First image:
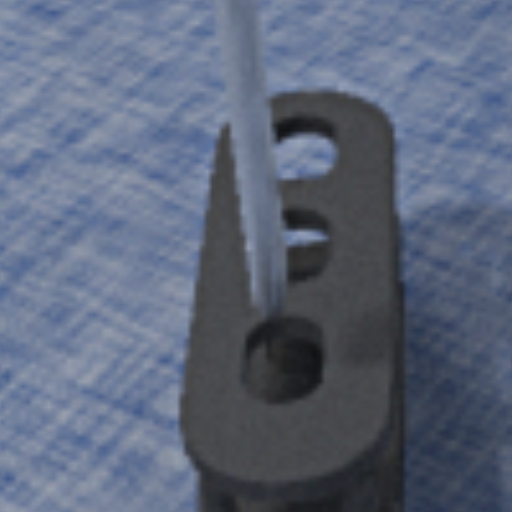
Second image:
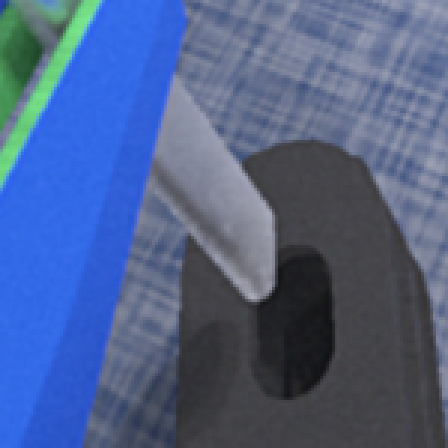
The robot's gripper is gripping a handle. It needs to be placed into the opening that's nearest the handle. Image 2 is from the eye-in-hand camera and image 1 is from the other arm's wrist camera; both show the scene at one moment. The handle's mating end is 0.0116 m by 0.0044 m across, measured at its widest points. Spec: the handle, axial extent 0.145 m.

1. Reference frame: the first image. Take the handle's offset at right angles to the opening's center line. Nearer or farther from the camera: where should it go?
farther

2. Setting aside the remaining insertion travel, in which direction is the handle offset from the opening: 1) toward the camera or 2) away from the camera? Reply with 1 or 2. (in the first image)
1

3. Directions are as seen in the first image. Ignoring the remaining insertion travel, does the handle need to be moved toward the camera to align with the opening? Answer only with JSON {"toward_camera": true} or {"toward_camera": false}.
{"toward_camera": false}
